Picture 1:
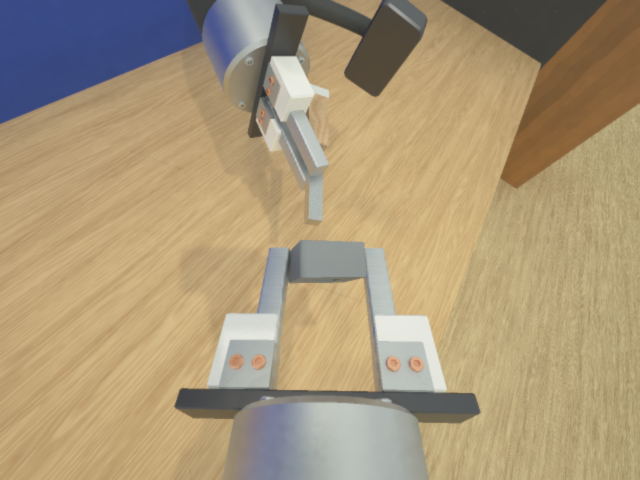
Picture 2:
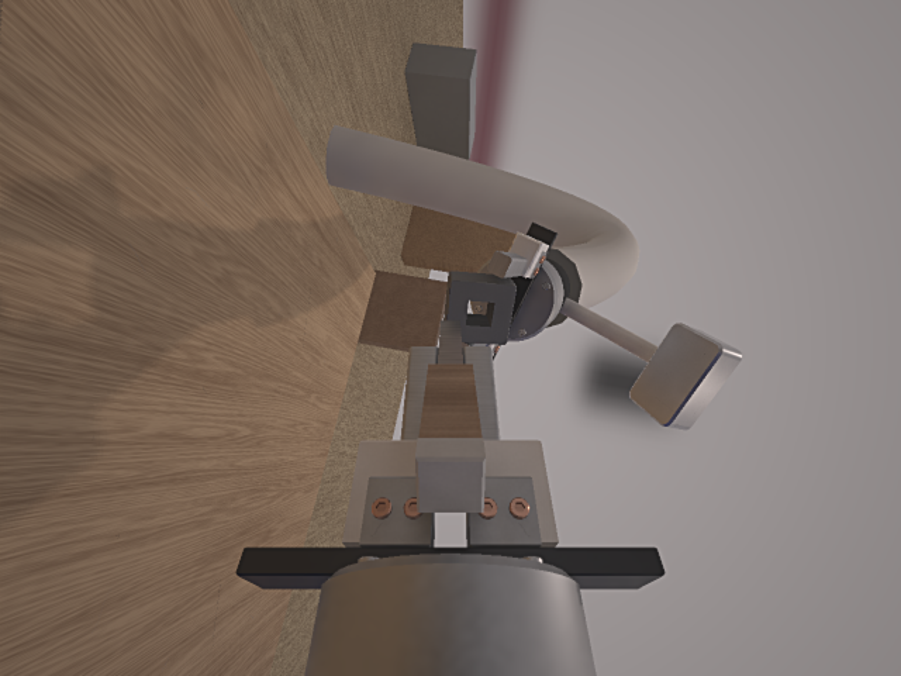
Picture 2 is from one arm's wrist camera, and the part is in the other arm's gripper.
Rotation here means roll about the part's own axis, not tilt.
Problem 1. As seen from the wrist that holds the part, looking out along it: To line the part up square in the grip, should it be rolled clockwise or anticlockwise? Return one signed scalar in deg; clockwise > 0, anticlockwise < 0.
-18
